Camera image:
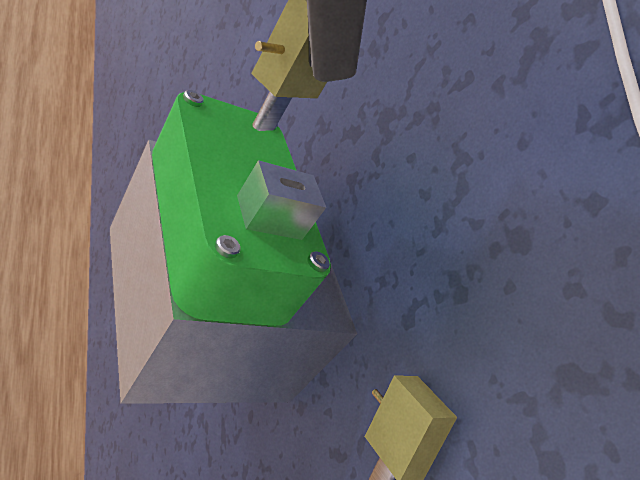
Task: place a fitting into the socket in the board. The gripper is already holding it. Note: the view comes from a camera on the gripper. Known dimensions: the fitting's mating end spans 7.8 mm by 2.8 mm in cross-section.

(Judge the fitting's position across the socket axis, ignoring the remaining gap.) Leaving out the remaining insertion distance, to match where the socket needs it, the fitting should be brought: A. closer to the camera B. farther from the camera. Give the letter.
A
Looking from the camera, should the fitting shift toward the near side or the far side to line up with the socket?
Near side
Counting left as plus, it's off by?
14 mm
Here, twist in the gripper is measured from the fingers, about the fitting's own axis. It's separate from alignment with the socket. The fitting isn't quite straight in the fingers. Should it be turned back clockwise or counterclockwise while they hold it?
It should be turned back clockwise, 28 degrees.
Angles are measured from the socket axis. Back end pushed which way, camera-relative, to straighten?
Toward the camera.
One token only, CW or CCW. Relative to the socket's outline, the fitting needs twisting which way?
CW
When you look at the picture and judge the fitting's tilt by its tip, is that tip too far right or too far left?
The tip is too far right.
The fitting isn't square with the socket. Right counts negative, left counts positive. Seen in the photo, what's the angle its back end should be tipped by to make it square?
-2°
